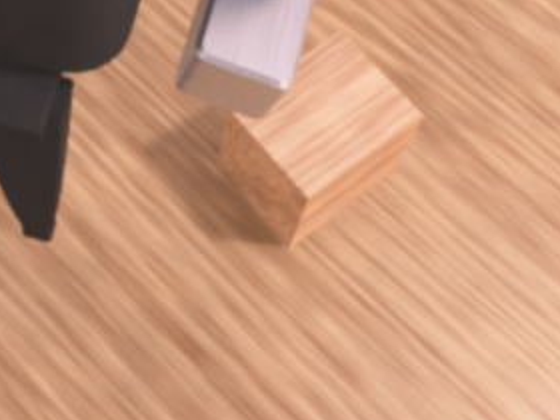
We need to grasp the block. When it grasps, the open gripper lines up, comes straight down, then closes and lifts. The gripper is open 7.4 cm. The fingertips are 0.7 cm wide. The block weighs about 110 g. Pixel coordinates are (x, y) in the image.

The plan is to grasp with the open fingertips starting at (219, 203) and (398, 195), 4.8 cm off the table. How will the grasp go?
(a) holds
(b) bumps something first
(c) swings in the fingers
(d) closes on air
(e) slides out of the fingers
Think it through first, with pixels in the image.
Way in: clear.
The fingers overlap it by 0.8 cm from their tips.
They meet a corner or a slope.
That's too steep for friction to hold.
Answer: e
